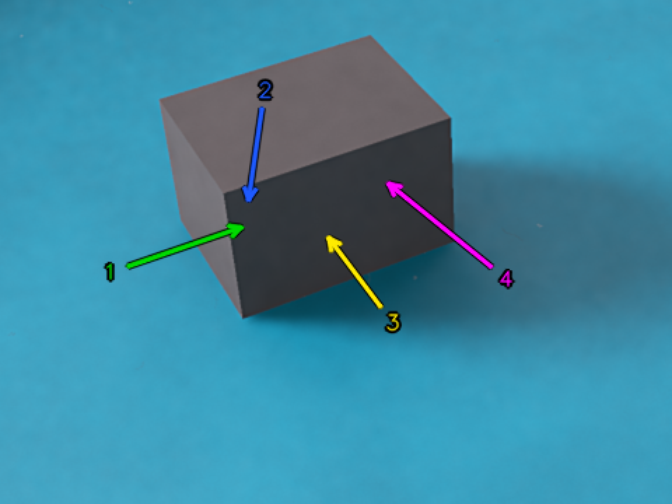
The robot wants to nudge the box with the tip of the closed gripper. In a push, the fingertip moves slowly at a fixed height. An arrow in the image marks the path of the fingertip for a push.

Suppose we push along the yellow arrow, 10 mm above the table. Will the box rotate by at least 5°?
No
